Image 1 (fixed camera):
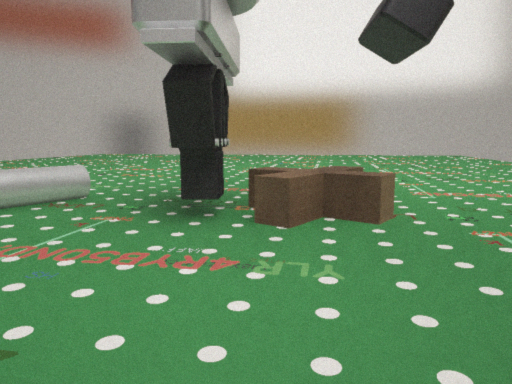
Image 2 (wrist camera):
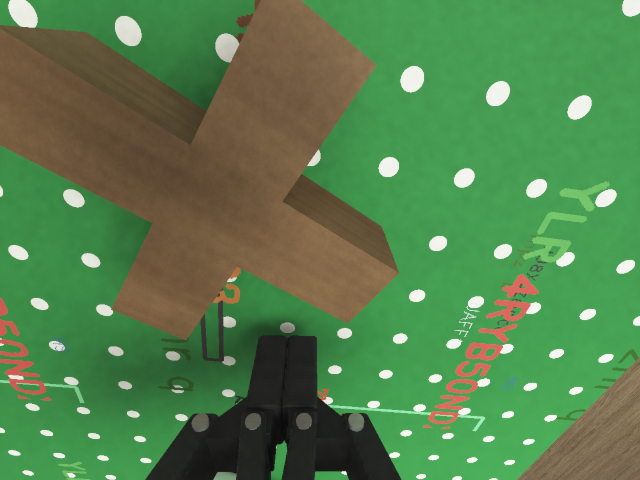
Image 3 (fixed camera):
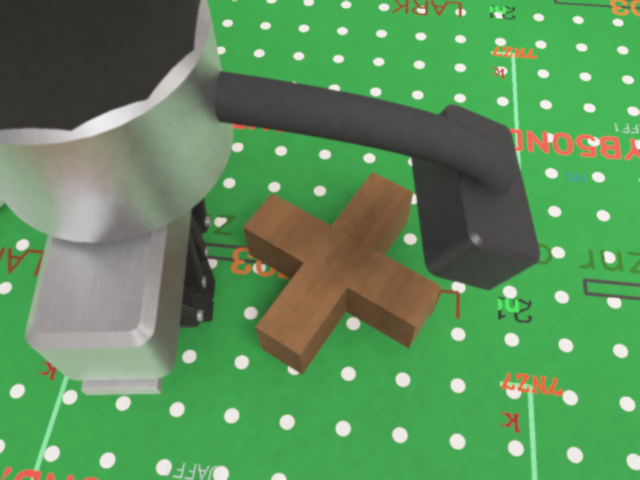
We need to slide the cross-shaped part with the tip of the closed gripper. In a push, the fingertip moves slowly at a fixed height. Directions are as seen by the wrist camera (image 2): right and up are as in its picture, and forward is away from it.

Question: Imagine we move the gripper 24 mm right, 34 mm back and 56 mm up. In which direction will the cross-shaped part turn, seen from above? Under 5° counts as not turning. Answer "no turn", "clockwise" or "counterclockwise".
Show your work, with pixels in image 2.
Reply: The push goes from (288, 354) to (359, 203).
In image 2, it goes mostly up.
The center of mass is at (229, 191).
The push's line passes right of the center of mass.
Pushing up, right of the center of mass, turns it counterclockwise.
Answer: counterclockwise

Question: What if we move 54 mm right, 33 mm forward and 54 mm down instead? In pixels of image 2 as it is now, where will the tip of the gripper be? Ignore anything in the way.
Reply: (403, 438)
